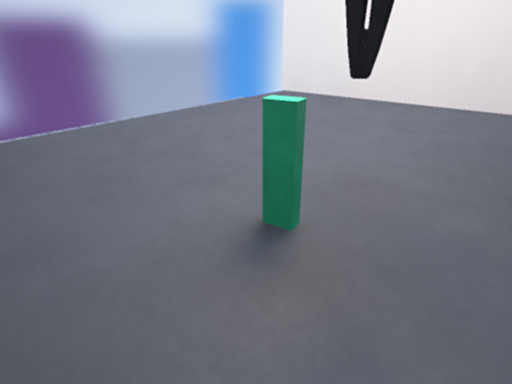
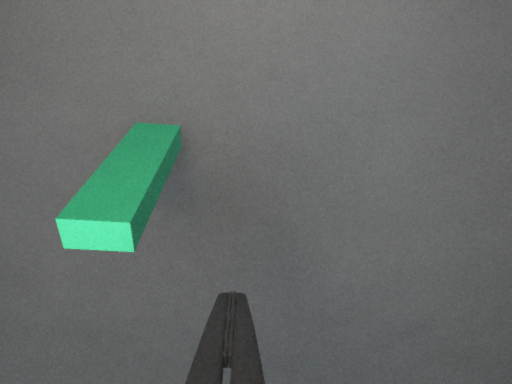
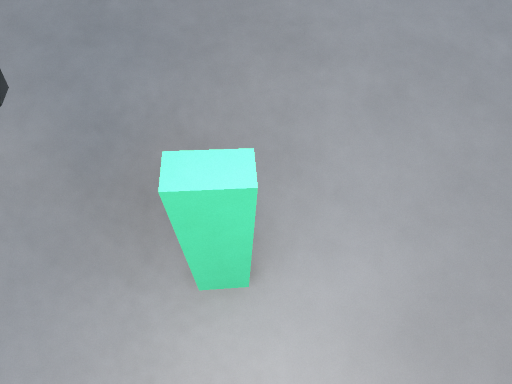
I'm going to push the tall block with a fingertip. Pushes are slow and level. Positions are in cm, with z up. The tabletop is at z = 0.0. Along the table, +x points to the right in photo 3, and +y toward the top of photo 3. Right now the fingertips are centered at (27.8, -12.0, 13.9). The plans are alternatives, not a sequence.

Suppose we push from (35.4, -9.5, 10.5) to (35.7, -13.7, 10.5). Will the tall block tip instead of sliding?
Yes

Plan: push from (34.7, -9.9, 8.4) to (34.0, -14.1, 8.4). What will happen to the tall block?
It starts to tip over.

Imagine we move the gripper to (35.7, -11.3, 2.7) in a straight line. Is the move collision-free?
No
